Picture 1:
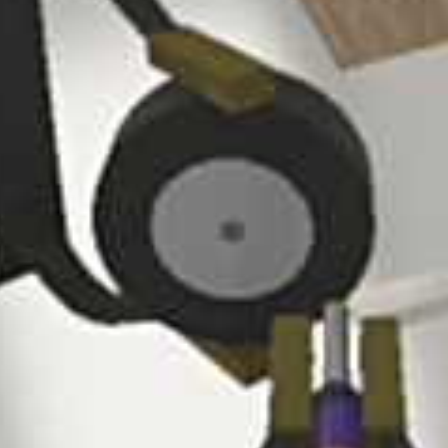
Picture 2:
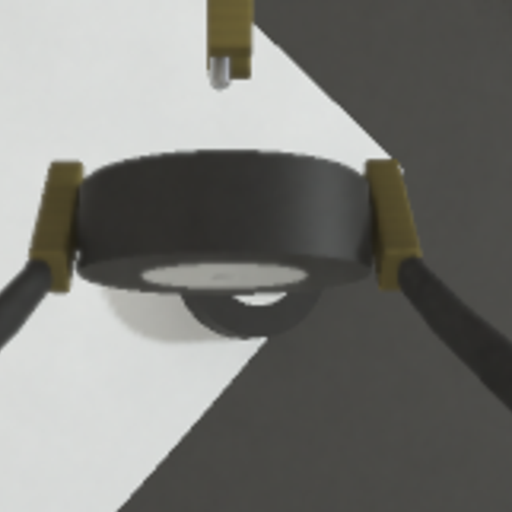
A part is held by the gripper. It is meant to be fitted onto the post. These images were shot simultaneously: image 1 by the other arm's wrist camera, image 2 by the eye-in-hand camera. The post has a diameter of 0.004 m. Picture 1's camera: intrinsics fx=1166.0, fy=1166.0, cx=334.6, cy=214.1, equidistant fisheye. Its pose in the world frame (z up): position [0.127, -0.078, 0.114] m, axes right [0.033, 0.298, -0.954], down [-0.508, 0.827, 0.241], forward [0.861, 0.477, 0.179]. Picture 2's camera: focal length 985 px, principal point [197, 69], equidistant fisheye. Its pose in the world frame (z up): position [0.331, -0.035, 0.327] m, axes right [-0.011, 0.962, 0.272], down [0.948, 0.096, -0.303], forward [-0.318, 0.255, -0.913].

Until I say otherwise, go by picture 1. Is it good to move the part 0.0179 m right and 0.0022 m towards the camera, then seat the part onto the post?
Yes. It's already straight, so go ahead.
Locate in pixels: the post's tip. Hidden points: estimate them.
[336, 310]
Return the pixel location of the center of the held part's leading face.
[231, 231]
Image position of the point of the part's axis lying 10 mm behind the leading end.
[235, 203]
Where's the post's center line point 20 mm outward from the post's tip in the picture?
[336, 242]
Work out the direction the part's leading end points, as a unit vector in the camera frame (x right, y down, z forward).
[0.00, 0.50, -0.87]
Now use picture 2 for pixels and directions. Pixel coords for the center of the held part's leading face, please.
[224, 187]
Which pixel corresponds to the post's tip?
[220, 87]
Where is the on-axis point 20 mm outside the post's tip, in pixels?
[220, 186]
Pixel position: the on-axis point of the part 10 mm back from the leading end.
[224, 244]
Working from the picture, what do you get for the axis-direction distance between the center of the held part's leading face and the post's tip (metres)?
0.0245
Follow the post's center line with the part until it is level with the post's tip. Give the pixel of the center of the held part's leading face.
[223, 54]
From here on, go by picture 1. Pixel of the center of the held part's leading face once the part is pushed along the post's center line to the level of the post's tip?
[219, 313]
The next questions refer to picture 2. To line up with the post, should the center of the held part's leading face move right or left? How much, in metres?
0.0006 m left
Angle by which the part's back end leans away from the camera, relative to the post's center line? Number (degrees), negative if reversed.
0
